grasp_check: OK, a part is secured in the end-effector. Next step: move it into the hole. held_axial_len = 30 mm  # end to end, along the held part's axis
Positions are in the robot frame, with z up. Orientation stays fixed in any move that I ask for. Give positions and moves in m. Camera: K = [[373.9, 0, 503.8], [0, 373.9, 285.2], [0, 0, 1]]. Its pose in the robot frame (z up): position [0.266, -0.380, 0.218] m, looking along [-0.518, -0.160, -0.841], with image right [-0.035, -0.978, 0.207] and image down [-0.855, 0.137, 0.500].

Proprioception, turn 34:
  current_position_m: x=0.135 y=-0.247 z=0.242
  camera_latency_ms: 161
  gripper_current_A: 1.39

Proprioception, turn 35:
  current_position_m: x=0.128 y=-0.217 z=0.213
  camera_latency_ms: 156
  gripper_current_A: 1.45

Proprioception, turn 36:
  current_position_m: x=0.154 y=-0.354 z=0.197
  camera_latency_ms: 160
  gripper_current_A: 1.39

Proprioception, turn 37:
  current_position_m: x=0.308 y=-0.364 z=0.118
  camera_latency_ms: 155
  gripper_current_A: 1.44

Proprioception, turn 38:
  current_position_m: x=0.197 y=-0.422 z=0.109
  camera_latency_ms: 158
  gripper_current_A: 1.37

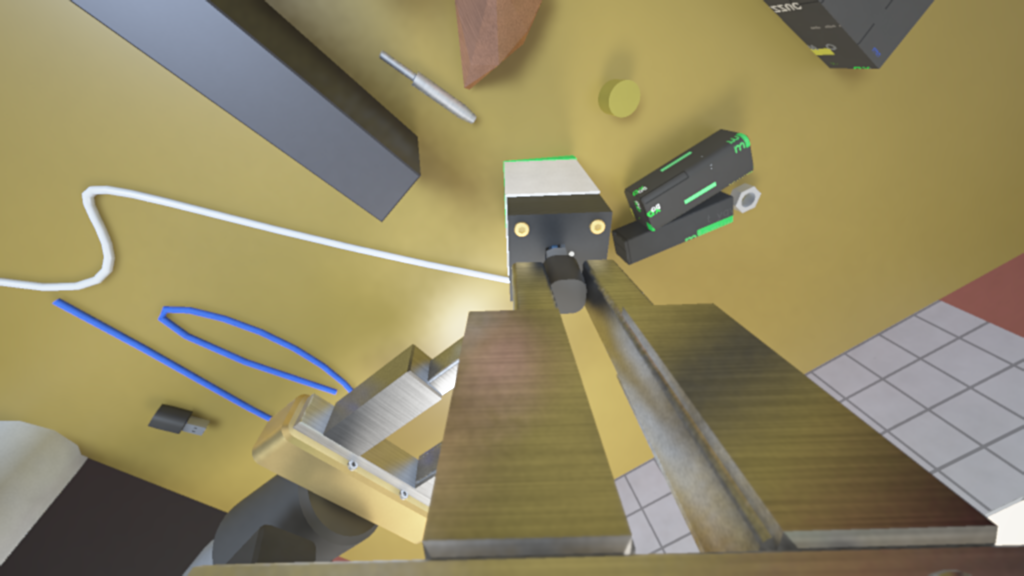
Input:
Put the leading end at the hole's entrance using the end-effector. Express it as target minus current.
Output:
x=0.000 y=0.000 z=-0.002

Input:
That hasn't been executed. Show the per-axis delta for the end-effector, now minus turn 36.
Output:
x=0.043 y=-0.068 z=-0.088
